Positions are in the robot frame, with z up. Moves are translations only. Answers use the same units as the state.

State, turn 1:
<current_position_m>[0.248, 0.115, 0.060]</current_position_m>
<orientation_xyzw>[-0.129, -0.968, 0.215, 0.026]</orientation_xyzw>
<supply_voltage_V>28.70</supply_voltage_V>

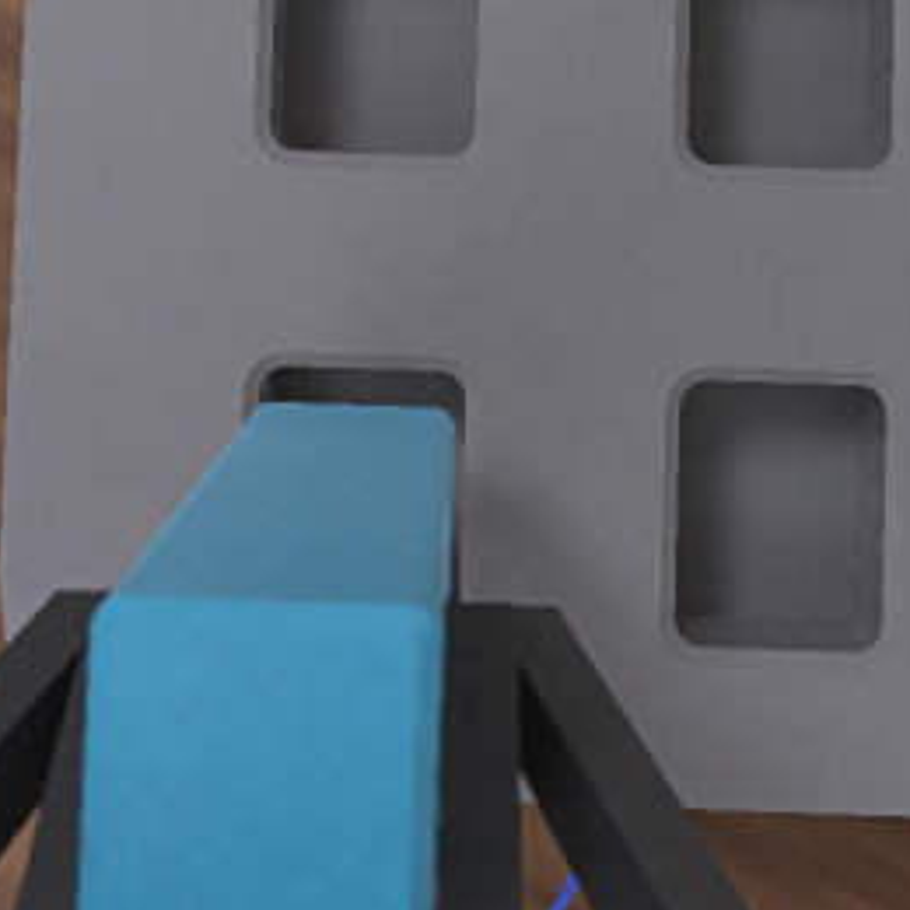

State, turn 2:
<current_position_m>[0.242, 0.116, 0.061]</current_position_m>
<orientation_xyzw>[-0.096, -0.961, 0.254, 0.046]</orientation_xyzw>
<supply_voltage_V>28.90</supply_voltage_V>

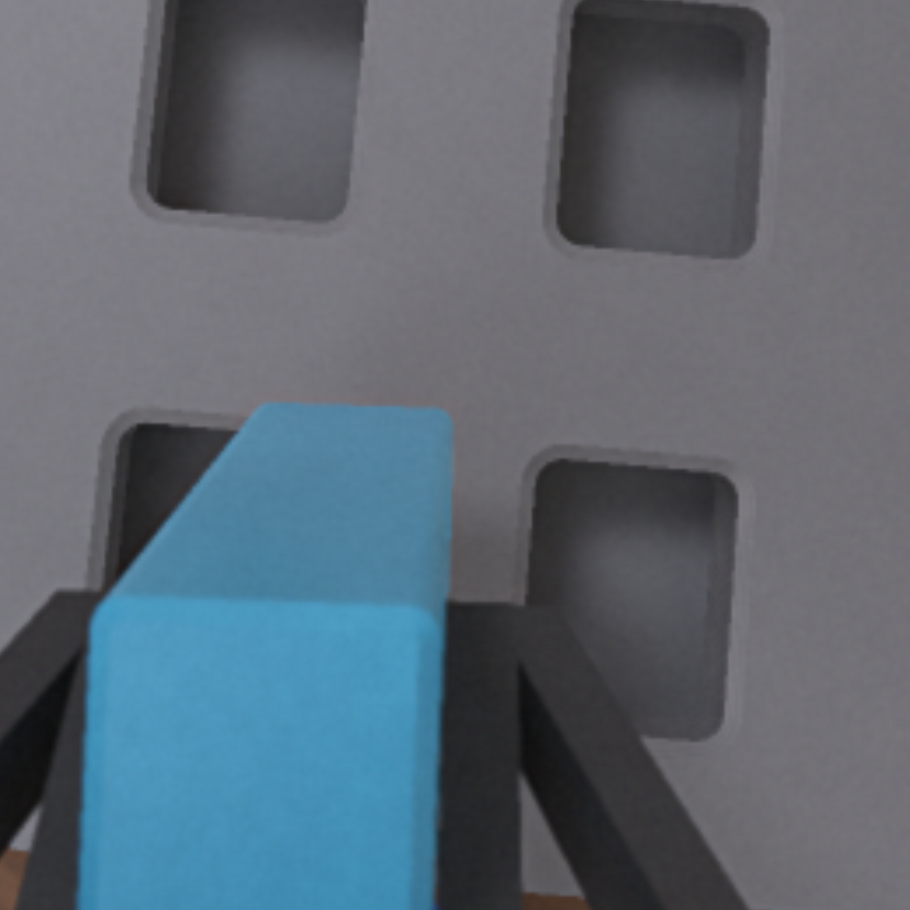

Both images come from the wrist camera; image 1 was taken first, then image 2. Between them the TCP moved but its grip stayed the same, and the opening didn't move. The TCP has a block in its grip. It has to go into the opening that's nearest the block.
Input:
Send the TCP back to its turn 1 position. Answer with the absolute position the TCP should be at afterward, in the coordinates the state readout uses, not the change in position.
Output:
[0.248, 0.115, 0.060]
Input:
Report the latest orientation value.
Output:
[-0.096, -0.961, 0.254, 0.046]
